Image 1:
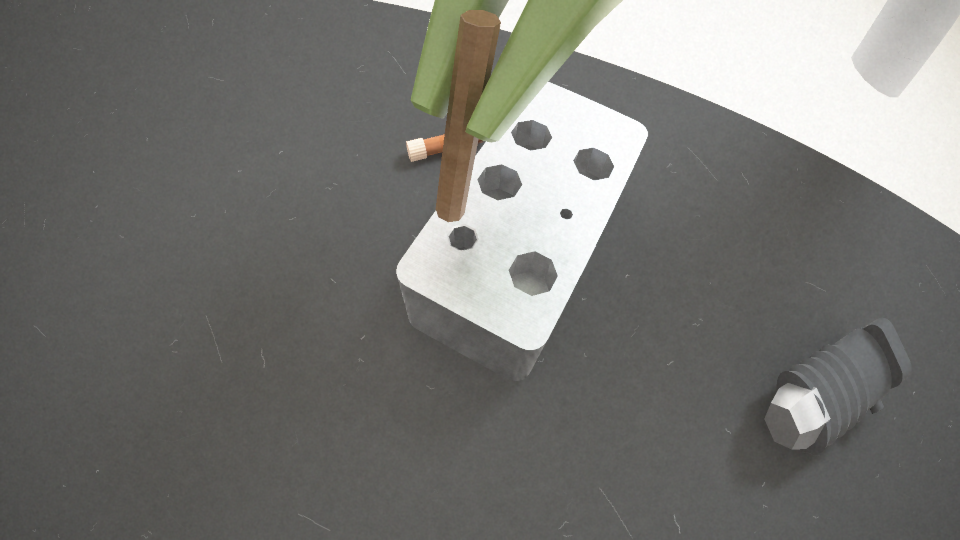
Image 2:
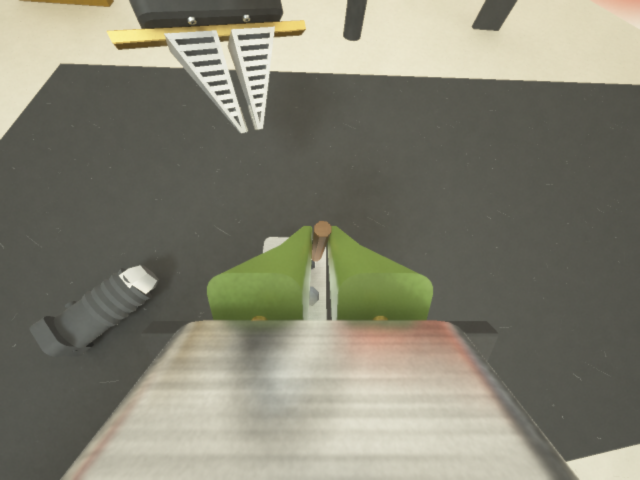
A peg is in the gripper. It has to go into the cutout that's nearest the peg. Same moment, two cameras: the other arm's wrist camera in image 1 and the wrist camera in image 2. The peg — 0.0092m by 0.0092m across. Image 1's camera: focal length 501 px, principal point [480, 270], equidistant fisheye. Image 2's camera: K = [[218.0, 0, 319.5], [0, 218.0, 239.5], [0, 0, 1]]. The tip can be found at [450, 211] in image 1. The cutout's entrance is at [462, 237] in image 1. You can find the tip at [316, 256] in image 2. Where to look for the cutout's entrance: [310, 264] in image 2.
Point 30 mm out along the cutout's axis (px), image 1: [463, 189]
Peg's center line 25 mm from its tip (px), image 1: [458, 156]
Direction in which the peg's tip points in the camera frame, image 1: [-0.14, 0.57, 0.81]
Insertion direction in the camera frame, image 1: [-0.04, 0.44, 0.90]
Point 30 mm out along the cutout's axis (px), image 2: [312, 250]
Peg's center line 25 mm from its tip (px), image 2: [317, 249]
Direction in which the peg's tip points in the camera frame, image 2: [-0.07, 0.28, 0.96]
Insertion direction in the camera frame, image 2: [-0.09, 0.46, 0.88]
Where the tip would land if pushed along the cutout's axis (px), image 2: [314, 262]
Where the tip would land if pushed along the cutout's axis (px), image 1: [450, 235]
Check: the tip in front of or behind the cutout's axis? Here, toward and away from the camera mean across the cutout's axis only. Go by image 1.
Behind
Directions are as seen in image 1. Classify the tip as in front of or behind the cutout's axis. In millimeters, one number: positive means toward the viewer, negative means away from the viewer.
-0.8
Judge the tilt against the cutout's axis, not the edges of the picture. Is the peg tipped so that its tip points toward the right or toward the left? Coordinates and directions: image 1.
Its tip points toward the left.
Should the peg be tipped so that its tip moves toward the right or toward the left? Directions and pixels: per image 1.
Its tip should move toward the right.
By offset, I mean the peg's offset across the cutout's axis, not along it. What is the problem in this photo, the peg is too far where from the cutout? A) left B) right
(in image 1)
A
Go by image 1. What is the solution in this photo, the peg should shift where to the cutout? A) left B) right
B
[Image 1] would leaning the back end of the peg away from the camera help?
no
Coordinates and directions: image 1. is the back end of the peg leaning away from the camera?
yes
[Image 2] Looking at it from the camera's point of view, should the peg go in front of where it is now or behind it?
front
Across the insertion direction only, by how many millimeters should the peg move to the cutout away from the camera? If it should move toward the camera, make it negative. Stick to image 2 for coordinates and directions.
-2.1 mm
